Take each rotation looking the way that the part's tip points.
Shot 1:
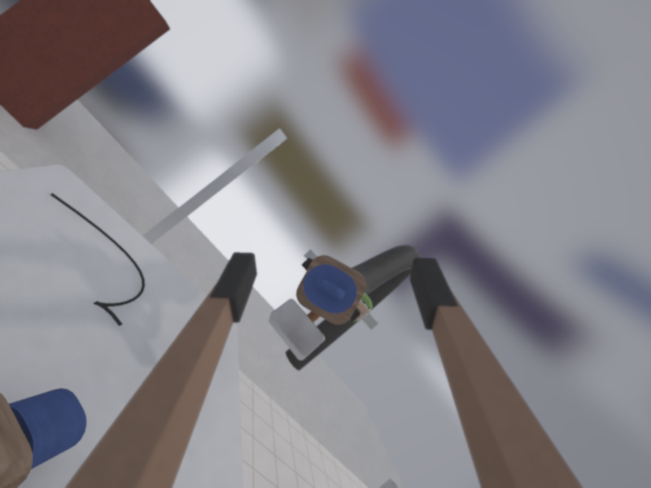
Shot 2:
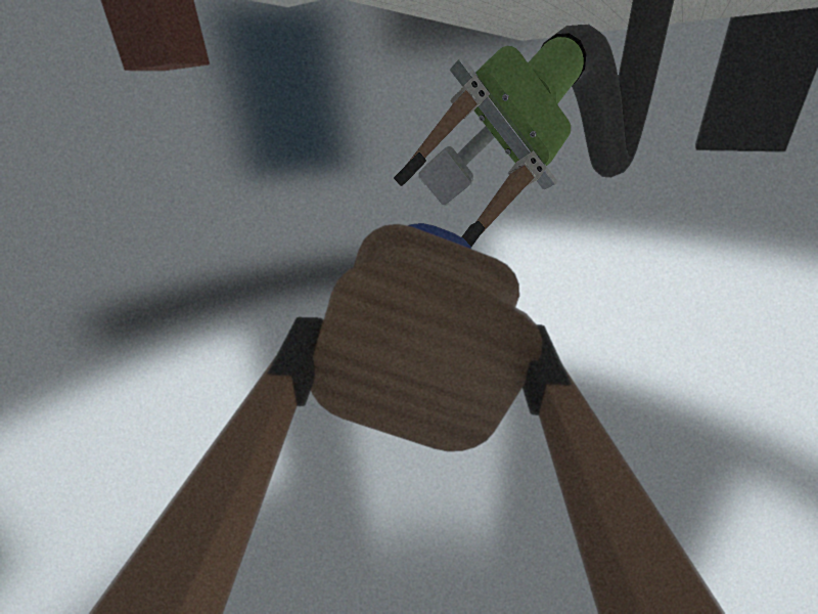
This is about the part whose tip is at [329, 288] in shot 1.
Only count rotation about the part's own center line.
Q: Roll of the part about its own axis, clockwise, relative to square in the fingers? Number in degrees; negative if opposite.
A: 19
